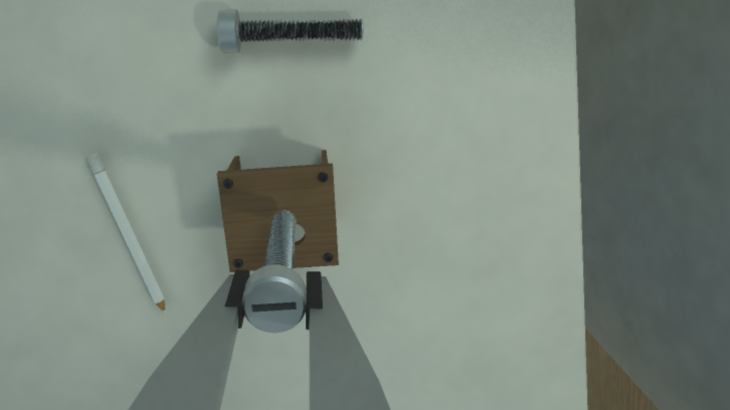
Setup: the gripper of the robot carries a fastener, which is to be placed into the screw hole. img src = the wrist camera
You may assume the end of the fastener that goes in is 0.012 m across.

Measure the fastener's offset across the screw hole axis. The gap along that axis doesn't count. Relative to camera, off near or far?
Near
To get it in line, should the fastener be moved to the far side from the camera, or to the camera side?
To the far side from the camera, 13.0 mm.
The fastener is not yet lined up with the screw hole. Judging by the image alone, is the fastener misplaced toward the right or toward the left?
Toward the left
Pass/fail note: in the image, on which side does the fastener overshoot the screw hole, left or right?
Left
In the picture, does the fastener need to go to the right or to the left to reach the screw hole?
It needs to go to the right.
